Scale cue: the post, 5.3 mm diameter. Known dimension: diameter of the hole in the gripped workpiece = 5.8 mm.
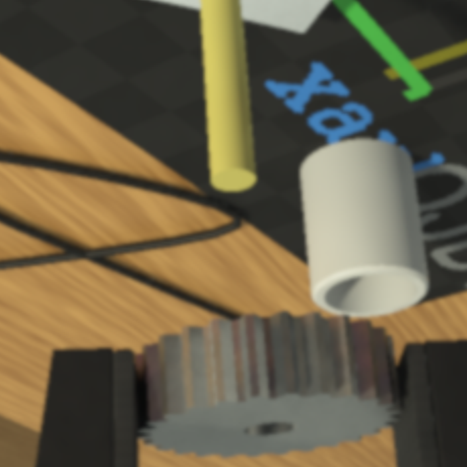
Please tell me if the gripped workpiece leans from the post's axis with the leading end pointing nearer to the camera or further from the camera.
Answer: nearer
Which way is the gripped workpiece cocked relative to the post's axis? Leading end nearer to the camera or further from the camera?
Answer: nearer
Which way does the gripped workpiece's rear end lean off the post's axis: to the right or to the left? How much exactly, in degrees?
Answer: 1 deg right
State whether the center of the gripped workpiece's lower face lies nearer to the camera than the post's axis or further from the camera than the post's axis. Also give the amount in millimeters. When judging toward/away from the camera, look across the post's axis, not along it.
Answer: 1 mm nearer
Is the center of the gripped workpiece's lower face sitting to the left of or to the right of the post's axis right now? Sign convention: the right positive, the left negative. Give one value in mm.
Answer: 2
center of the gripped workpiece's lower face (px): (263, 354)
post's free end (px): (233, 180)
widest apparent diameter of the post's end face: 44 px
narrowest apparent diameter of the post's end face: 22 px
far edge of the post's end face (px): (234, 190)
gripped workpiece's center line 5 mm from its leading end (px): (267, 398)
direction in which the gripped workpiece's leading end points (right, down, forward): [-0.05, -0.97, 0.25]
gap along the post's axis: 23 mm
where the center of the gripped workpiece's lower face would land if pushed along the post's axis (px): (251, 176)
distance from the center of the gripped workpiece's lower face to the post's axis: 2 mm
